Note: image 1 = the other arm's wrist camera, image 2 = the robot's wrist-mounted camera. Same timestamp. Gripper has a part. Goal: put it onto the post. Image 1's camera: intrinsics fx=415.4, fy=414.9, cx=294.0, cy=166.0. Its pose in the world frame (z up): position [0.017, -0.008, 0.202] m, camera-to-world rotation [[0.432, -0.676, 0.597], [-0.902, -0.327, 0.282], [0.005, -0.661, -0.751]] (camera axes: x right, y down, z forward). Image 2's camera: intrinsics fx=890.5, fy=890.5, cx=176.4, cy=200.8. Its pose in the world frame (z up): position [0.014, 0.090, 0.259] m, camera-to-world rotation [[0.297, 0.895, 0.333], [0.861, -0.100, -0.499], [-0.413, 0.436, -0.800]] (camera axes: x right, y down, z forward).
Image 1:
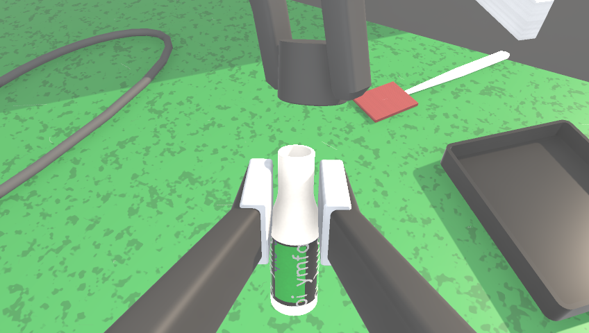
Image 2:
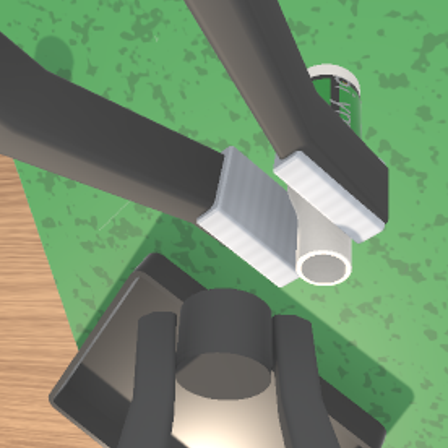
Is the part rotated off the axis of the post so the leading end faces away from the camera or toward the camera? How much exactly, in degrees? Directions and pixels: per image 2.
toward, 4°
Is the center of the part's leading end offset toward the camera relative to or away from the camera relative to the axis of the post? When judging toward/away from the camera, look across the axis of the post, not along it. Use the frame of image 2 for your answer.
toward
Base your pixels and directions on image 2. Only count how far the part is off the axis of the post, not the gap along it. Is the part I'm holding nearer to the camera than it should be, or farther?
It's nearer than it should be.
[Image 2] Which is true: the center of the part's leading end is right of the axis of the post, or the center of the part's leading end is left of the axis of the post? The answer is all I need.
left
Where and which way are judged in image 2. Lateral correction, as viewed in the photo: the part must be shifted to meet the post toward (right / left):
Right
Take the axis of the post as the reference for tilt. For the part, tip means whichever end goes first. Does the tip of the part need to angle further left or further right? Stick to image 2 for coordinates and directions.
Further right
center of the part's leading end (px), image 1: [312, 99]
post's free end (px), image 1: [296, 151]
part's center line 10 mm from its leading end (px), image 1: [315, 52]
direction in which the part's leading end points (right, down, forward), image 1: [-0.04, 0.94, 0.34]
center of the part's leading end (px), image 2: [226, 313]
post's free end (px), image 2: [323, 269]
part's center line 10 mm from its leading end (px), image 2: [223, 364]
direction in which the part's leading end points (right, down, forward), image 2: [0.08, -0.77, 0.64]
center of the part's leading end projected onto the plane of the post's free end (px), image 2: [235, 222]
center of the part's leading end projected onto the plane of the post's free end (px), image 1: [309, 183]
